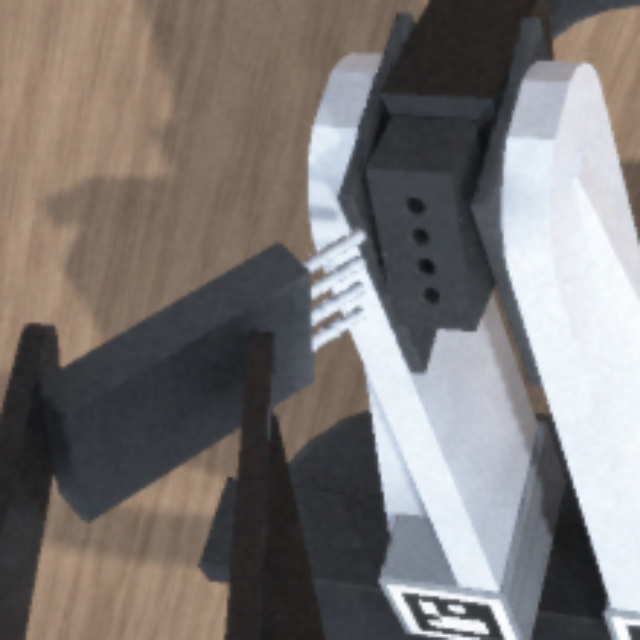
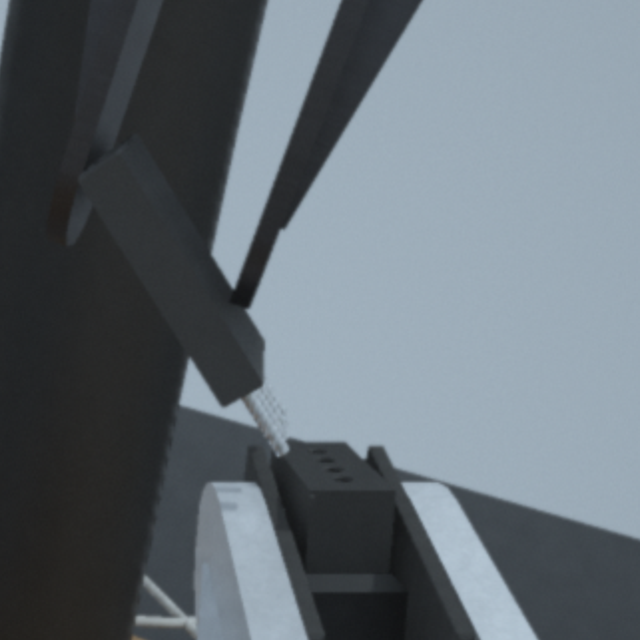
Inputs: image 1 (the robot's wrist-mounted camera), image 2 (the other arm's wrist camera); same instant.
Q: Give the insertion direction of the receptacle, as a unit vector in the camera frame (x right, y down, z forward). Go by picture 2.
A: [0.00, 0.97, 0.26]

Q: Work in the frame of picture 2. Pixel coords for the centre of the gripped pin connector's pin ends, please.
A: (282, 433)

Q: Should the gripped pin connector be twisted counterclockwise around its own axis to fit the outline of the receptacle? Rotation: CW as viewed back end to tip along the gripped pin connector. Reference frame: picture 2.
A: yes

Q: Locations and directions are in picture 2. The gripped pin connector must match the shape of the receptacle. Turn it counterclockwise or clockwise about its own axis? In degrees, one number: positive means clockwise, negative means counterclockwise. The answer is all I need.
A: -13

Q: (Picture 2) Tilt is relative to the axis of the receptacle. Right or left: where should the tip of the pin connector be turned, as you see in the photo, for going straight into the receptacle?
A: left

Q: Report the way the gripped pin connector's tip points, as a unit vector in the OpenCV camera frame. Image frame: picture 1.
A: [0.78, -0.47, 0.42]

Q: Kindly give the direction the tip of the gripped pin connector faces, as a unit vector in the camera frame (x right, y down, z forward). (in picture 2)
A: [0.55, 0.81, 0.20]

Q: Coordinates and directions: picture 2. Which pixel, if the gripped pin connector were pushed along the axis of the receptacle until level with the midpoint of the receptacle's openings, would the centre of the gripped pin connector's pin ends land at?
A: (281, 465)

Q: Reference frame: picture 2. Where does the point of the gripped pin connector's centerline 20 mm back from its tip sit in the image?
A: (177, 264)

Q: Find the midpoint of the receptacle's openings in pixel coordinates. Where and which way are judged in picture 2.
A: (329, 464)

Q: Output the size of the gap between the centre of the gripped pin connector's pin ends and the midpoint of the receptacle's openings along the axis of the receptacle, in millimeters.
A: 3.3 mm

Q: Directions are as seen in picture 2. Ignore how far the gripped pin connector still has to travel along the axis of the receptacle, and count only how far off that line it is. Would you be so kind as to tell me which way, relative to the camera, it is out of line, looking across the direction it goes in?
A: Toward the camera

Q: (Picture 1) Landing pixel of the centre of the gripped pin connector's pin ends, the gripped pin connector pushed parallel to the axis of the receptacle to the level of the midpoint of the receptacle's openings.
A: (372, 251)

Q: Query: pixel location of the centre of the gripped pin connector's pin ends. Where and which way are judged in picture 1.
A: (361, 274)

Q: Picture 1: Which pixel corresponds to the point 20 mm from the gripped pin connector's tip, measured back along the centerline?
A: (181, 383)

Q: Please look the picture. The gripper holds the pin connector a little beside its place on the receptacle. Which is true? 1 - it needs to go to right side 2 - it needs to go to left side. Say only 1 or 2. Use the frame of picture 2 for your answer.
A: 1

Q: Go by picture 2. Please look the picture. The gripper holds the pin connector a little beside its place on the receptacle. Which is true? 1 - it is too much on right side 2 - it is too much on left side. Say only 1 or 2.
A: 2

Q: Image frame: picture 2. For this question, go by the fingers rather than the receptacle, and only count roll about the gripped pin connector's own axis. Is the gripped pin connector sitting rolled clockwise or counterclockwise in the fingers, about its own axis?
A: counterclockwise

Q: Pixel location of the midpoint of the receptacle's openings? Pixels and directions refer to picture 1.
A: (422, 252)
